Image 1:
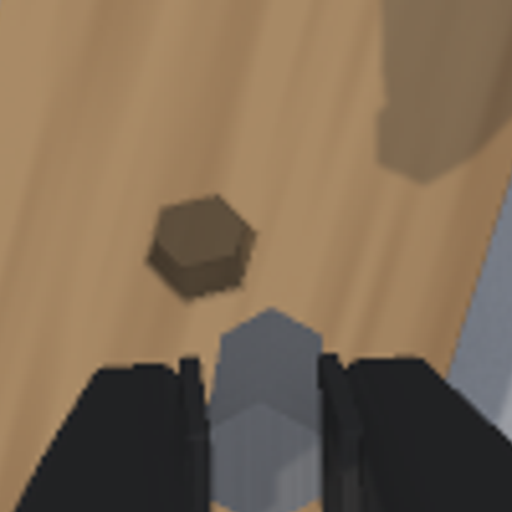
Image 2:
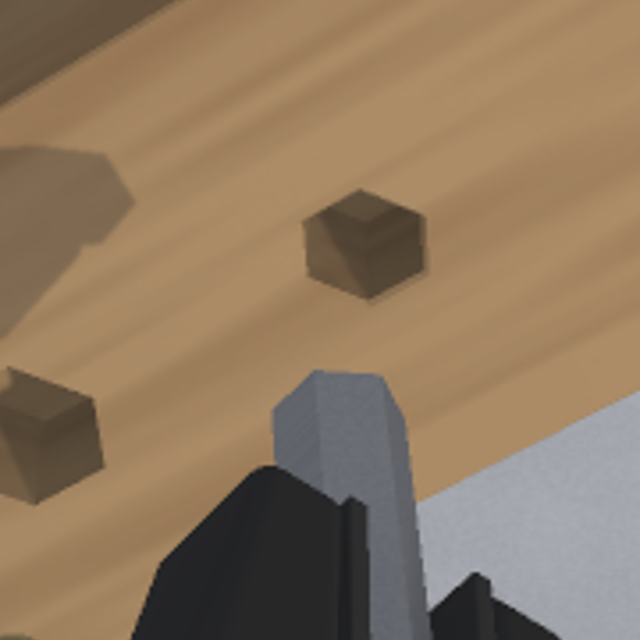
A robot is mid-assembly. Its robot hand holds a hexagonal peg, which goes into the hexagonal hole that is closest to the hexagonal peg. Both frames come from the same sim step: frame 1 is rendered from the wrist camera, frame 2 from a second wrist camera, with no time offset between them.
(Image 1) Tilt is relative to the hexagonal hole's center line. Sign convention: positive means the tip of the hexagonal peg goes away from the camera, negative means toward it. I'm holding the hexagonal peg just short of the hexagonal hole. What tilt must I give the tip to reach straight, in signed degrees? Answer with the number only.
-3

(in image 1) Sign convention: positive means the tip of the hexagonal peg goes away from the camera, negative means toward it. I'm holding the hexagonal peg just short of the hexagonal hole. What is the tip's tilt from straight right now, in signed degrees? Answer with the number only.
3

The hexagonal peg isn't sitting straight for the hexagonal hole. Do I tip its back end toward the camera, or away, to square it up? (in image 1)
Away

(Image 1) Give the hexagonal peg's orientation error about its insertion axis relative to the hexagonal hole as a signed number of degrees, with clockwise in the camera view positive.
-17°

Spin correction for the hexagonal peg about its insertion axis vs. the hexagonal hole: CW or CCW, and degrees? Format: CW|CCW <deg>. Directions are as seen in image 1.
CW 17

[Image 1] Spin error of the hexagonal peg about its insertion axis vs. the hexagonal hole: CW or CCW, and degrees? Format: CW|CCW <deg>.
CCW 17

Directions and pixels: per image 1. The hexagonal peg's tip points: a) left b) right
b

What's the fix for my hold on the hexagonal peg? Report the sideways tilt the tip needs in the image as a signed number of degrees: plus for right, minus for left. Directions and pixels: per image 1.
-6°

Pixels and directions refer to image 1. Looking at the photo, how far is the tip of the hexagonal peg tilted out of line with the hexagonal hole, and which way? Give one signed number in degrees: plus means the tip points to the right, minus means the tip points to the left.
6°

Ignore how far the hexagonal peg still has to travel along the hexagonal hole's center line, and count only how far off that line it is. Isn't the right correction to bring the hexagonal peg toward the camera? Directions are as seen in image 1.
Yes

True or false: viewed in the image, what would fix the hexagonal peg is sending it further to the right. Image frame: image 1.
False

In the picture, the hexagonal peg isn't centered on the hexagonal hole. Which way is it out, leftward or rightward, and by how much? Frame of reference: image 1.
Rightward, 4 mm

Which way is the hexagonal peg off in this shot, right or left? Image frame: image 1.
It's off to the right.
